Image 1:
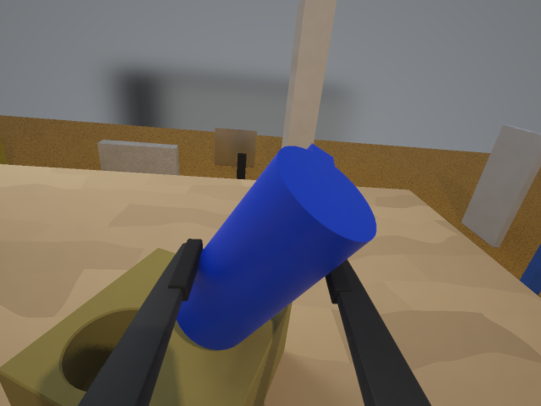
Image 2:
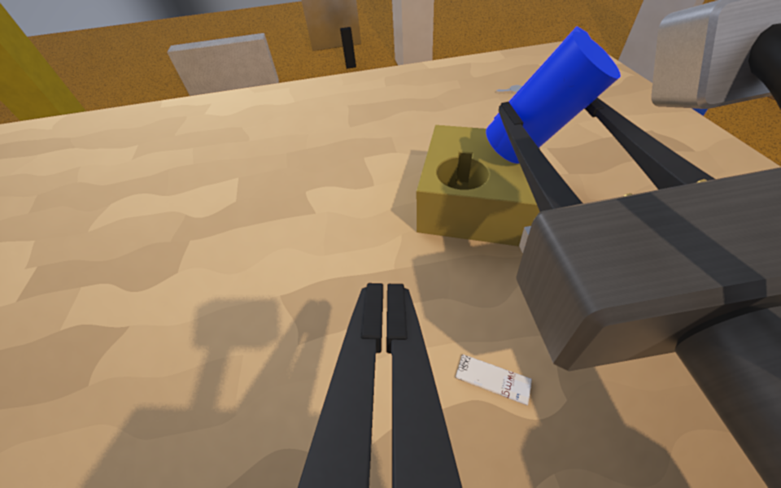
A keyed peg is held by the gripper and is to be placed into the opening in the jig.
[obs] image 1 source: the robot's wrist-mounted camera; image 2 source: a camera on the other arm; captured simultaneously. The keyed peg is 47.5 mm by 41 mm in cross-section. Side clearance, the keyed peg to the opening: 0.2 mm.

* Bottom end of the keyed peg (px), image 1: (214, 305)
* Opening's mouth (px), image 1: (118, 344)
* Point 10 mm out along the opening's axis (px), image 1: (115, 327)
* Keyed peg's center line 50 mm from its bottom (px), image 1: (273, 245)
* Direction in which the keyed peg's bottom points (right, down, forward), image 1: [-0.54, 0.64, 0.55]
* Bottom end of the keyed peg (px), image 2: (506, 143)
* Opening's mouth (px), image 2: (462, 172)
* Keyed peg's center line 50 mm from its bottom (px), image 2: (555, 94)
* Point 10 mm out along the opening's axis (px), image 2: (463, 161)
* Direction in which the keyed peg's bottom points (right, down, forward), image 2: [-0.44, 0.46, 0.77]
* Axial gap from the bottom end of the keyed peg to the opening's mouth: 10.6 mm
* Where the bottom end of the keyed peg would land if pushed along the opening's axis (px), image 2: (503, 154)
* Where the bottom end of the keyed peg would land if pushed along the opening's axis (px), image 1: (214, 321)

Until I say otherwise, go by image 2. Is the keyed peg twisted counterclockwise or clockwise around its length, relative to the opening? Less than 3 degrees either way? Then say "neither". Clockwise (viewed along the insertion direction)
Counterclockwise

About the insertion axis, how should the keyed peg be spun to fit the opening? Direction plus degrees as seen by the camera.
CW 21°

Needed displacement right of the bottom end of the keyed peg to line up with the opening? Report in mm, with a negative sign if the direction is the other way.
-30.0

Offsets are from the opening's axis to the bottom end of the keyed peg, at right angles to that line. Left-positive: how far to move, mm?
30.0 mm

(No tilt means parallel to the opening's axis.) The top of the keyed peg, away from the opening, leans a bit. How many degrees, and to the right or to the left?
31° to the right

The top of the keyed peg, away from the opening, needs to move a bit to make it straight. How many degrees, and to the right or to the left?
31° to the left

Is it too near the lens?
No

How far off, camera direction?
30.2 mm too far from the camera.

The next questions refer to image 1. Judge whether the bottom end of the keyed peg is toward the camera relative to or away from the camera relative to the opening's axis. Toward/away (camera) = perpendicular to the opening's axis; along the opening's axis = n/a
Away

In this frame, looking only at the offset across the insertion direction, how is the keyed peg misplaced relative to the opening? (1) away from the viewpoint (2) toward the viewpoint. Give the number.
1
